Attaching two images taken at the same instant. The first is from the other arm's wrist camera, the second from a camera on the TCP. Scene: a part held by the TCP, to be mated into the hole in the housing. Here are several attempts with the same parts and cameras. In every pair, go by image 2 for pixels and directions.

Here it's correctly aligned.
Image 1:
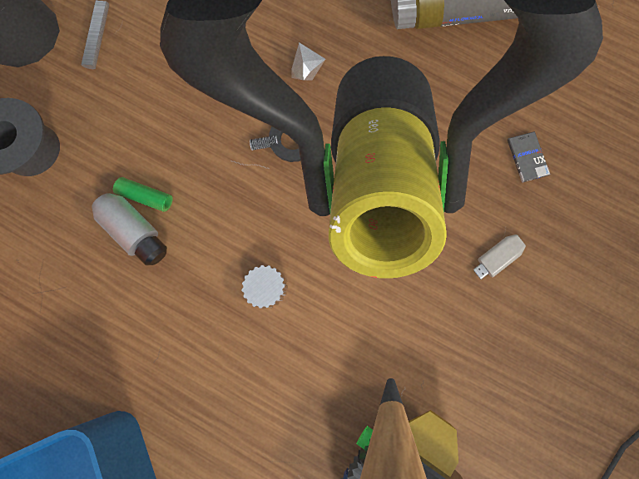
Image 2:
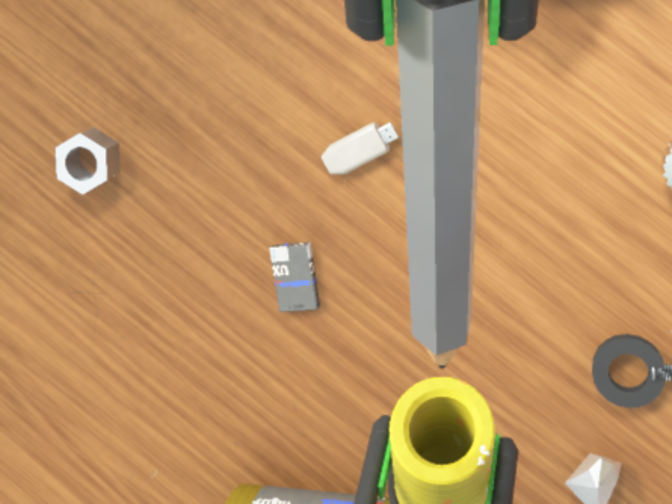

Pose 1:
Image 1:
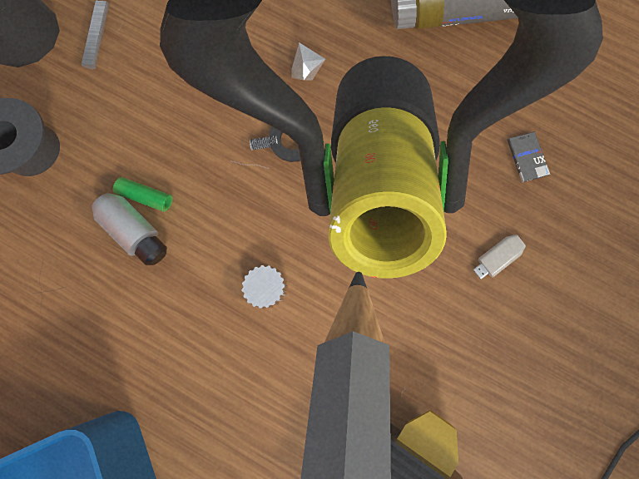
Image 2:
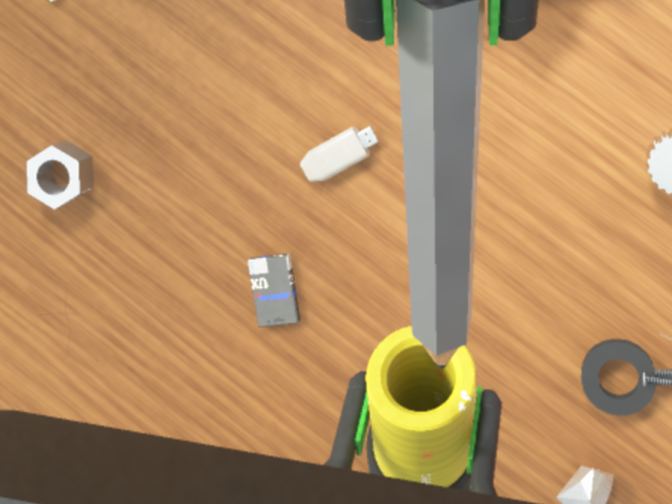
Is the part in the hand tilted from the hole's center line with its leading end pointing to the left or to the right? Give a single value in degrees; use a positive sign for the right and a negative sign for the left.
0
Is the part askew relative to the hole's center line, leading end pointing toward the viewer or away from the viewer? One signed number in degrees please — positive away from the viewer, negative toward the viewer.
3
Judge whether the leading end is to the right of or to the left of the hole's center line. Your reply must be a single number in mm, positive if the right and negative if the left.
3.7
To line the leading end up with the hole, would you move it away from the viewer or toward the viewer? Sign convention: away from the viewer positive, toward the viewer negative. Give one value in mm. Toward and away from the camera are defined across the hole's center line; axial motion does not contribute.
4.2
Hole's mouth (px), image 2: [421, 374]

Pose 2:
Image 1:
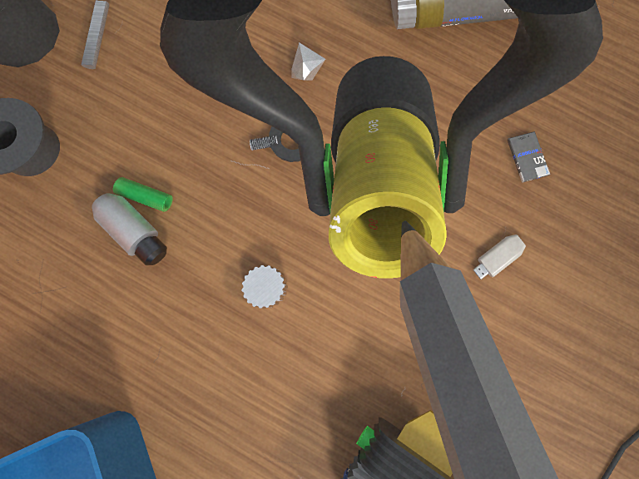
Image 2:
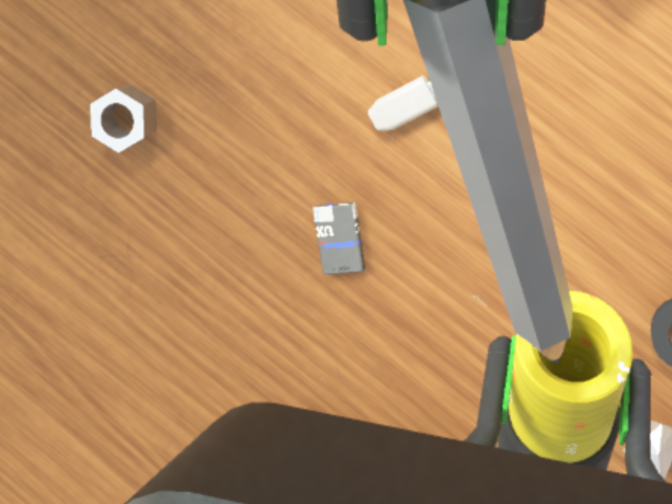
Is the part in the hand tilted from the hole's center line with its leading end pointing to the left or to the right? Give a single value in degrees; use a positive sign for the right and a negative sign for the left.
11
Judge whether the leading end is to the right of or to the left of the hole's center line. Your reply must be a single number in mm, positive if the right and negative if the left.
-2.5
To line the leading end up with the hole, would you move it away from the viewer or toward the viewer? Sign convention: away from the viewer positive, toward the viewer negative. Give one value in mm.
4.0
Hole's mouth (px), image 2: [574, 343]
